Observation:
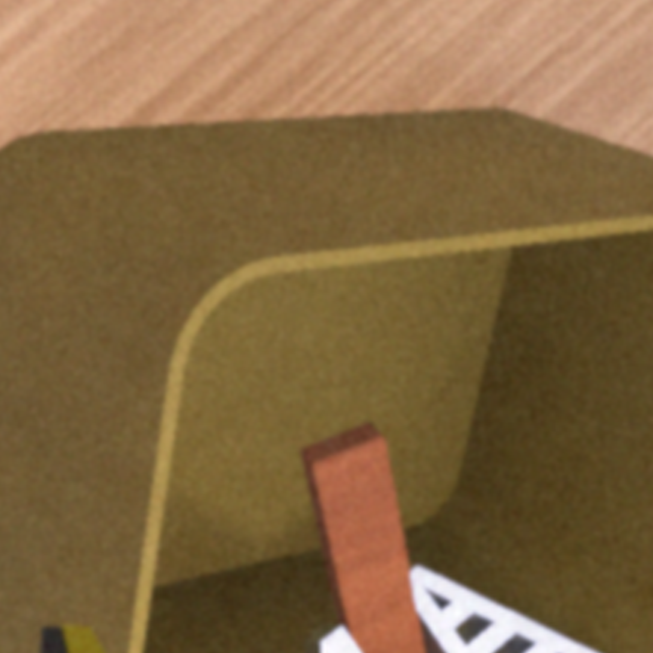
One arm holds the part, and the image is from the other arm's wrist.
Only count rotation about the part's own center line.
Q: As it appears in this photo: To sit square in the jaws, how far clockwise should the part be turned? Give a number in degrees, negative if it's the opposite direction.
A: -17
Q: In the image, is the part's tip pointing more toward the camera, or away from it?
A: toward
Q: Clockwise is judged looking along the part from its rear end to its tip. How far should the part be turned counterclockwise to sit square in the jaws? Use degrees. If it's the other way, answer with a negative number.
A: -17
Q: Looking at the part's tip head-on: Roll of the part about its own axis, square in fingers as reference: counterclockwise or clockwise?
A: clockwise
